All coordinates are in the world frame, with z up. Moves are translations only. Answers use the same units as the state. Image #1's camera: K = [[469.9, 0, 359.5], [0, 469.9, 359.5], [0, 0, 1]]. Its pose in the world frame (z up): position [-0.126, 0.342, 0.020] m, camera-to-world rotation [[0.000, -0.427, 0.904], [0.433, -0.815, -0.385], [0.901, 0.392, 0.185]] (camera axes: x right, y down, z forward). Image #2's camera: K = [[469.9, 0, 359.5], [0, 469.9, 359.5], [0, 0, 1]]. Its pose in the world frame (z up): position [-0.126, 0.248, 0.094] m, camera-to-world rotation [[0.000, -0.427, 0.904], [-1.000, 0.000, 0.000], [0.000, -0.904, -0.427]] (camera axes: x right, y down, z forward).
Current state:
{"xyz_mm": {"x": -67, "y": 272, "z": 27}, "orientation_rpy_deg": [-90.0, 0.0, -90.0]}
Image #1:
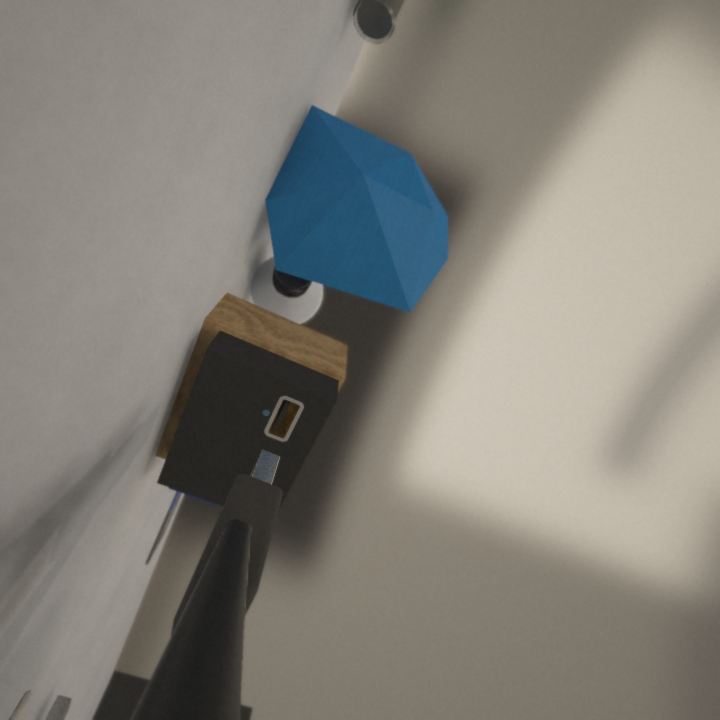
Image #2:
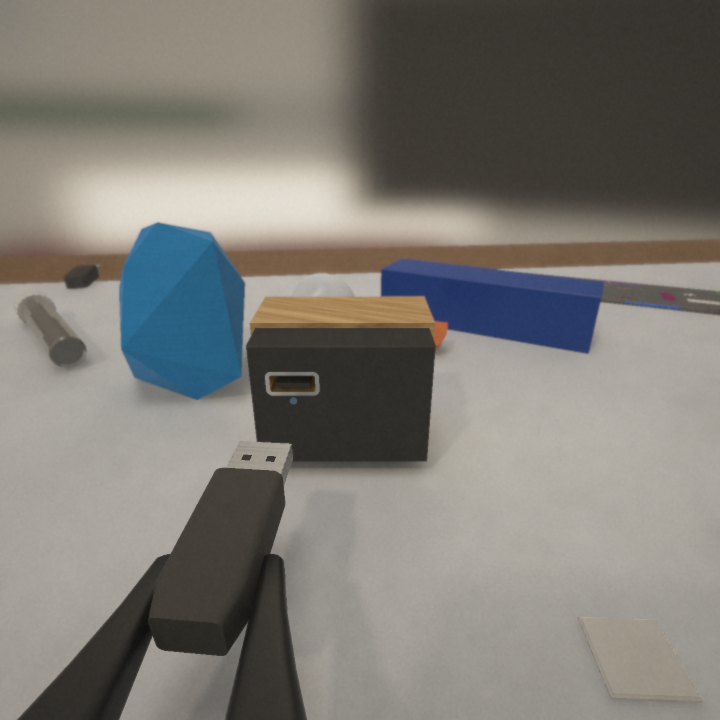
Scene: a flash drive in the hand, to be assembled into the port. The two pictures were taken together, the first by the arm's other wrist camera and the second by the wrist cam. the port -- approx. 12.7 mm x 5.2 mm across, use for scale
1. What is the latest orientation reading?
[-90.0, 0.0, -90.0]

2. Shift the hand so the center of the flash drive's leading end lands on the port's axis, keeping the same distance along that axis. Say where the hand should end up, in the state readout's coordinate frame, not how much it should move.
{"x": -67, "y": 270, "z": 29}
